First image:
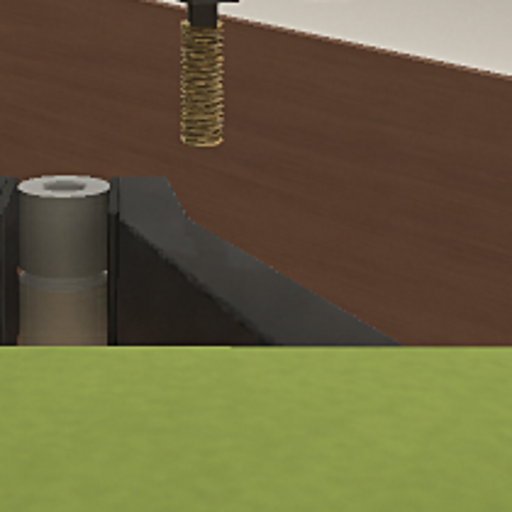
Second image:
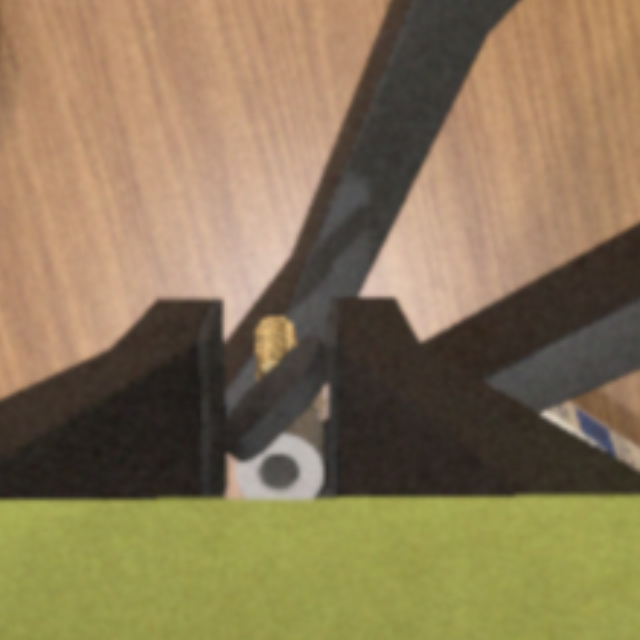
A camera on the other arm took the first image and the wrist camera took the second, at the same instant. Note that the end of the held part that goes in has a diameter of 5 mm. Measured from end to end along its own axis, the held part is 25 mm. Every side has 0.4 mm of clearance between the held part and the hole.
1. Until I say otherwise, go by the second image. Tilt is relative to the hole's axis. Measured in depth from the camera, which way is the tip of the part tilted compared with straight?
Away from the camera
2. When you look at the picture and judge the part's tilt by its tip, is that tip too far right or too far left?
The tip is too far left.
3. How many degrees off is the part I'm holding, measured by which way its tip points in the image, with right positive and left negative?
-3°
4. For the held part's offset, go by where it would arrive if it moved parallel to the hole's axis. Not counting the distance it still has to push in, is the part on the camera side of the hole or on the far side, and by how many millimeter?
On the camera side, 26 mm.
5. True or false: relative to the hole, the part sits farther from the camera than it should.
False
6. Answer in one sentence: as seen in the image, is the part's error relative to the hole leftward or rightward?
Its error is leftward.
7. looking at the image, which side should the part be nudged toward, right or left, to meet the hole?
right
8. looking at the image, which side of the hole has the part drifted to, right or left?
left
